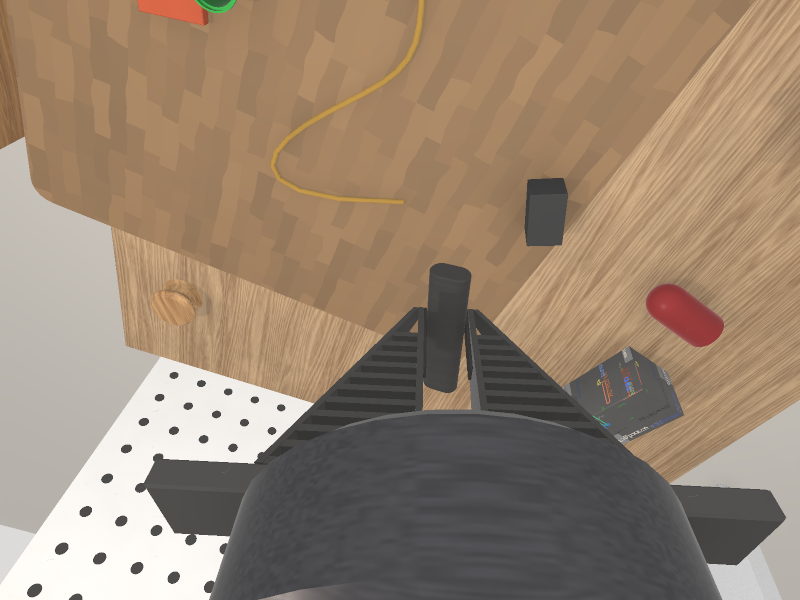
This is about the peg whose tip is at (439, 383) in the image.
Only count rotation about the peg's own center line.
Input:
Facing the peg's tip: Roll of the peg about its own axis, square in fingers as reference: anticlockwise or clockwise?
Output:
Anticlockwise
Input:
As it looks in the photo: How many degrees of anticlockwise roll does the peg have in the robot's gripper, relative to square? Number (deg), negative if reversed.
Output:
-19
